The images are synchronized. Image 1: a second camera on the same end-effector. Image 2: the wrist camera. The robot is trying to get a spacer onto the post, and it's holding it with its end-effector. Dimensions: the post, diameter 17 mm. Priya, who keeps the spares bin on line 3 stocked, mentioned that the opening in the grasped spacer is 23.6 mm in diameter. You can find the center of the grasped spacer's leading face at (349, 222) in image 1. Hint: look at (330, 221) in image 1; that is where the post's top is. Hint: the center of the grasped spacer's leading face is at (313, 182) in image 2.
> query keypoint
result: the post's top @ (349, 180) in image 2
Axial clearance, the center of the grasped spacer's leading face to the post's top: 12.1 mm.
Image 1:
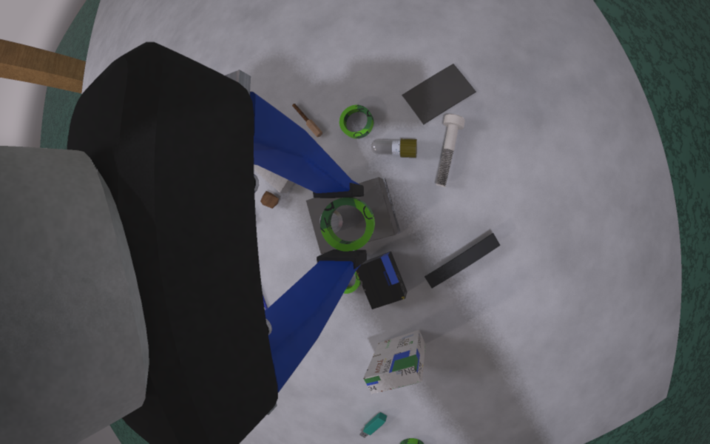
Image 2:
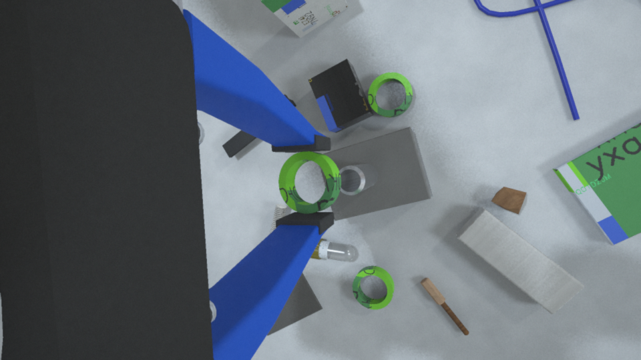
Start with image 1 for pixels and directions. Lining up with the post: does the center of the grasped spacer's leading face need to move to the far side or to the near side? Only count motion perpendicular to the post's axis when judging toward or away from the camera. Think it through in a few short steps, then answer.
Image 1: leading end at (349, 222), post at (330, 221)
Image 2: leading end at (313, 182), post at (349, 180)
Let g be the gap along the axis, d the offset away from image 1's camera, and s the offset downward in image 1
s ≈ 3.4 mm
In image 1 it looks -11.7 mm out along the axis: 0.35 g + 0.94 d - 0.02 s = -11.7
In image 2 it looks 19.0 mm out along the axis: 0.24 g - 0.97 d - 0.09 s = 19.0
Solving: g = 12.1 mm, d = -16.9 mm
Final answer: far side

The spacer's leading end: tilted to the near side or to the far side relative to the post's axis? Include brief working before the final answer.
If it were straight, the spacer would be seen about 17° from end-on
It's seen about 12° from end-on
Its rear end leans 17 - 12 = 5° to the near side, so its leading end points to the far side
Final answer: far side
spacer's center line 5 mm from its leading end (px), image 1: (347, 223)
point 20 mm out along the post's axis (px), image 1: (318, 223)
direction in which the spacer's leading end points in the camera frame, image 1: [0.15, -0.12, 0.98]
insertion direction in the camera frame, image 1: [0.26, -0.07, 0.96]
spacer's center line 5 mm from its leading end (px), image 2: (309, 182)
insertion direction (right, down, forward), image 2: [0.32, -0.07, 0.95]
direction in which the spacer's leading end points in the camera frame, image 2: [0.42, -0.01, 0.91]
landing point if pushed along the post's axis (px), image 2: (320, 180)
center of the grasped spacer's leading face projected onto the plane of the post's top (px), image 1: (354, 221)

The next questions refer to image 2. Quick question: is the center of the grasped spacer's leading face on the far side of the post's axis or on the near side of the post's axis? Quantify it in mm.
16.8 mm to the far side
